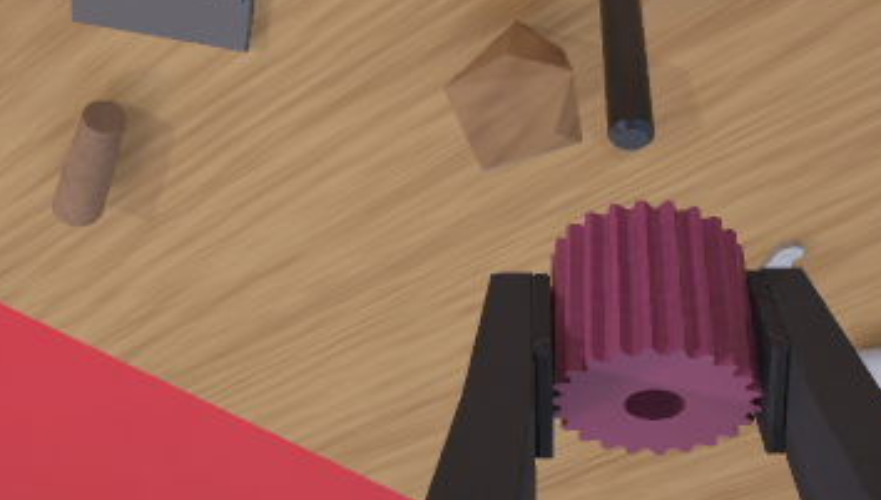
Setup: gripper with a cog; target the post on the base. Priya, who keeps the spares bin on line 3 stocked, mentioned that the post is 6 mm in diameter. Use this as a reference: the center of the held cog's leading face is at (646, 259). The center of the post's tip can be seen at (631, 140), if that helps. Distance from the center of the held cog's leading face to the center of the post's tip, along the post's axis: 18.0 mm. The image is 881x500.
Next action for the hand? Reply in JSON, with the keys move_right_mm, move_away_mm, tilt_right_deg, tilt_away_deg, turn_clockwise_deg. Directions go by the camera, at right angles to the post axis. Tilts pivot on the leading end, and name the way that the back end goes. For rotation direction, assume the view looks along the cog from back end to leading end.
{"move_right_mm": -0.6, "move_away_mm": -0.1, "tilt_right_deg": 2, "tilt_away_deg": 1, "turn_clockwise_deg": 0}
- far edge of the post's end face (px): (632, 150)
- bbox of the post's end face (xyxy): [615, 129, 648, 150]
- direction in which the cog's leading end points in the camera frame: [0.03, -0.68, 0.73]
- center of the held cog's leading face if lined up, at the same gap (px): (641, 259)
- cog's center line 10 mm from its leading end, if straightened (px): (653, 337)
